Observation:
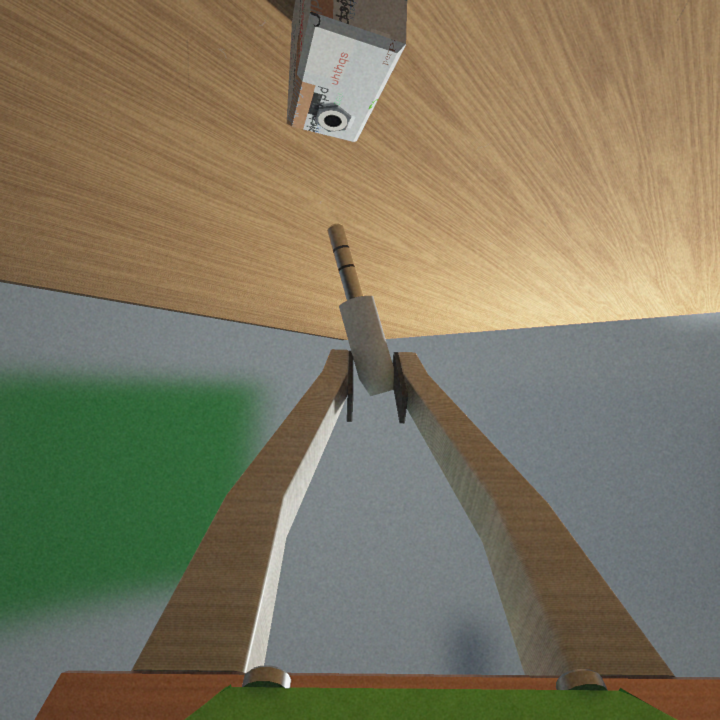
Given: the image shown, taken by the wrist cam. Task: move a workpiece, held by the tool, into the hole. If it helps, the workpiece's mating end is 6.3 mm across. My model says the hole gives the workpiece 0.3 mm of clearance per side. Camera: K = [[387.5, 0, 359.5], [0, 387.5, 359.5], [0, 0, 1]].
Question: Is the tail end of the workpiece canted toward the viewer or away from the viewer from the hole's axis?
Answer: toward
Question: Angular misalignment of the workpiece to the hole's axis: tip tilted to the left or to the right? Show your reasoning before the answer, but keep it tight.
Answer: Tip at x=334, y=226
50 mm back along its center line: x=370, y=354
If it were straight, that would be at x=329, y=359
The difference has a component of 41.1 px to the right
At about 2.74 px/mm, that's 41.1 / 2.74 = 15.0 mm
Its tail end leans asin(15.0 / 50) = 17° that way, so its tip points to the left
So: left
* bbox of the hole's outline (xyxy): [323, 114, 341, 127]
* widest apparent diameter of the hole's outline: 18 px
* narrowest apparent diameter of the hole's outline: 12 px
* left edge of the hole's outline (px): x=323, y=120
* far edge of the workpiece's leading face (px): x=334, y=229
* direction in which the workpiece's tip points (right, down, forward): [-0.27, -0.96, 0.09]
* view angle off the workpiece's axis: 66°
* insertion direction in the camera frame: [0.03, -1.00, 0.08]
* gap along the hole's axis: 40.8 mm
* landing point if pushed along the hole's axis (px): x=338, y=123
